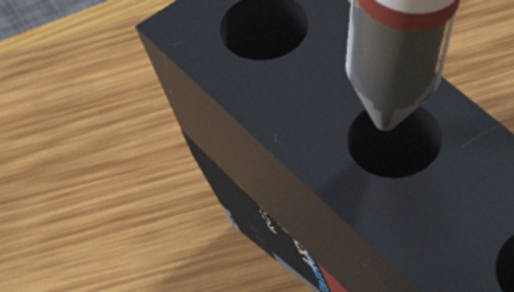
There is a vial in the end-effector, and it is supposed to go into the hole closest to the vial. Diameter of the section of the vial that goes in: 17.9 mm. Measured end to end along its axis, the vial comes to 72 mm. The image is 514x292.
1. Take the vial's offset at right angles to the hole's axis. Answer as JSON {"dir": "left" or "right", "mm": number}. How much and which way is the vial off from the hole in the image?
{"dir": "left", "mm": 1.7}

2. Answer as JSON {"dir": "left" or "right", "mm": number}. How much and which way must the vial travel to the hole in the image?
{"dir": "right", "mm": 1.7}

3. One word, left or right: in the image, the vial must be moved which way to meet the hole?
right

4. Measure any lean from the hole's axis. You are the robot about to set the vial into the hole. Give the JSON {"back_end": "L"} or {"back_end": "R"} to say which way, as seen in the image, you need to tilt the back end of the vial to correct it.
{"back_end": "L"}

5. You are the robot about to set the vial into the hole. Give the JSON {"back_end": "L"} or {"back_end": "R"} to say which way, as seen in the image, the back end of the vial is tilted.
{"back_end": "R"}

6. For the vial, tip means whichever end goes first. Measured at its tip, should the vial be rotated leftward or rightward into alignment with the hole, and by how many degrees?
Rightward, 9°

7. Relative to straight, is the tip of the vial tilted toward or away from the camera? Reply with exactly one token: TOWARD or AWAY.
AWAY

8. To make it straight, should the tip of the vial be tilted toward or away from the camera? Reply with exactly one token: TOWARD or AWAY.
TOWARD

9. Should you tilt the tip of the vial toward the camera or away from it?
toward

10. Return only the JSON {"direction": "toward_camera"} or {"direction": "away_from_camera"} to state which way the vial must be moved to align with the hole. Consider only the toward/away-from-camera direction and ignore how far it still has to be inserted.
{"direction": "toward_camera"}
